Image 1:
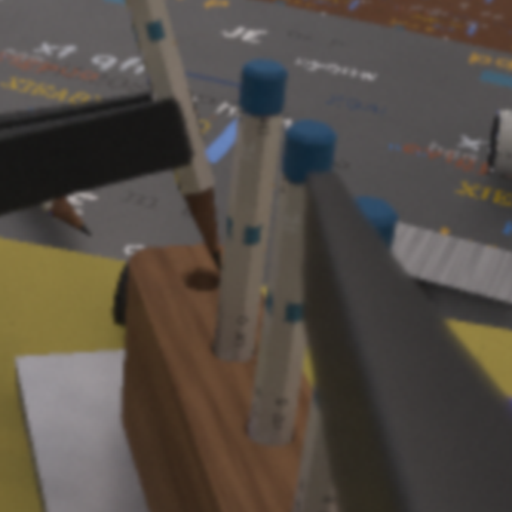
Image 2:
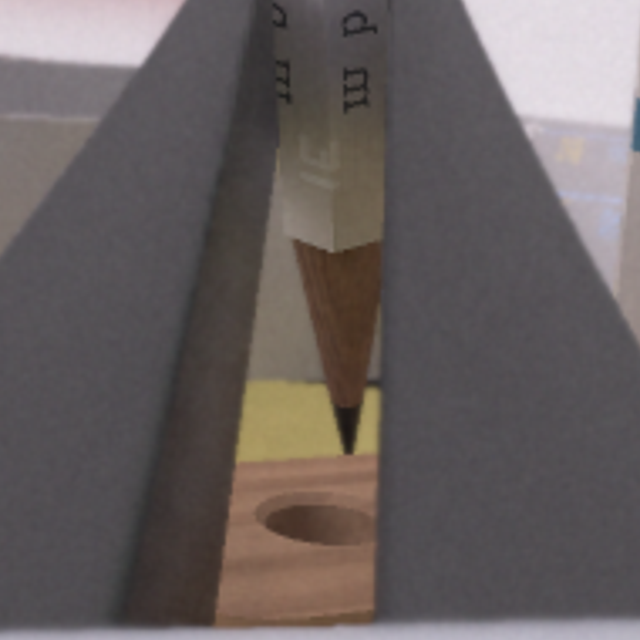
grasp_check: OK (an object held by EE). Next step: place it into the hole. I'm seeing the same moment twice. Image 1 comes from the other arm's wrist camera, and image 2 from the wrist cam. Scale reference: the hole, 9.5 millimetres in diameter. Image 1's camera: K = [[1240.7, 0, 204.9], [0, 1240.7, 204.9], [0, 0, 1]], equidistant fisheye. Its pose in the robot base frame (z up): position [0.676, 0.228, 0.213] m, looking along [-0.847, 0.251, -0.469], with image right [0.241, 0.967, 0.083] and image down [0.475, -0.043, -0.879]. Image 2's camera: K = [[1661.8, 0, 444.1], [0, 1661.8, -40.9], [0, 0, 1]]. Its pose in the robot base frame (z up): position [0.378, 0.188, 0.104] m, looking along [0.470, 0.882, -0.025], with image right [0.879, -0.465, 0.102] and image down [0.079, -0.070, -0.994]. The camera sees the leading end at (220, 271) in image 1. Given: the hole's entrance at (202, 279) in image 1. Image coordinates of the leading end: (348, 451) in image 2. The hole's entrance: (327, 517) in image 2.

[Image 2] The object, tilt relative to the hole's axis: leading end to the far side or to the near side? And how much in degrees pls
Far side, 22 deg
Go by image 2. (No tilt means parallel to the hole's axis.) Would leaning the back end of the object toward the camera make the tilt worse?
Yes
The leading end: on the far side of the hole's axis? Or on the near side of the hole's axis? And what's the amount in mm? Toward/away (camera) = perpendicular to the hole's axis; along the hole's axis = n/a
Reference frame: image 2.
Far side, 4 mm
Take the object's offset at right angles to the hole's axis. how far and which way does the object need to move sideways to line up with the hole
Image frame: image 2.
1 mm left
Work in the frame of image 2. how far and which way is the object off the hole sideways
1 mm right
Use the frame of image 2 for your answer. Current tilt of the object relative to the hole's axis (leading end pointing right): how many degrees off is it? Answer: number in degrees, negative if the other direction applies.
+6
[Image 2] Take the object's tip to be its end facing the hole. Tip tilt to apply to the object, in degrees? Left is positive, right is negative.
+6°
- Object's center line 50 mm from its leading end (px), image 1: (163, 70)
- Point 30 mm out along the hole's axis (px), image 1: (212, 167)
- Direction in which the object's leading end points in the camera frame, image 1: [0.26, 0.92, 0.28]
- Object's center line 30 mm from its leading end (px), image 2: (337, 115)
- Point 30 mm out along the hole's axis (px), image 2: (367, 126)
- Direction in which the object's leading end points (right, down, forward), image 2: [0.00, 0.92, 0.39]
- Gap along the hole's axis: 4 mm
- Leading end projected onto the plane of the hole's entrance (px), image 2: (343, 498)
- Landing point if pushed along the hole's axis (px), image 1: (218, 284)
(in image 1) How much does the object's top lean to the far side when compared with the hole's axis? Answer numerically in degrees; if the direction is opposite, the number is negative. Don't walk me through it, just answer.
+10
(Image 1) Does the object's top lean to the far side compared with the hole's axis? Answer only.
Yes
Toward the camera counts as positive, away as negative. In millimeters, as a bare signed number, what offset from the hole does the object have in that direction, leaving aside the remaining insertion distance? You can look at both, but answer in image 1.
2
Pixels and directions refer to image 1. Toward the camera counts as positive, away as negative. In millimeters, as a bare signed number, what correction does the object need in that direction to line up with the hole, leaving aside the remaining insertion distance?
-2
